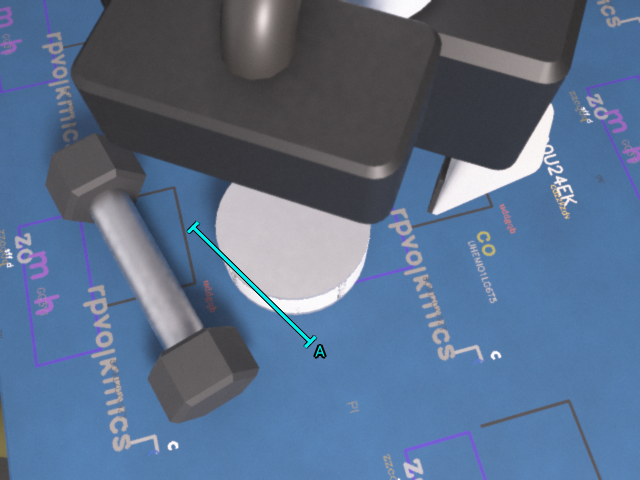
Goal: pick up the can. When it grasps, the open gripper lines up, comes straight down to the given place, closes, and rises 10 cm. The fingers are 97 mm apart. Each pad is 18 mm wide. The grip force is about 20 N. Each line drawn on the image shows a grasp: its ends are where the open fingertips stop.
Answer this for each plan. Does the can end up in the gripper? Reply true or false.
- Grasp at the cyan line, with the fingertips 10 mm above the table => false
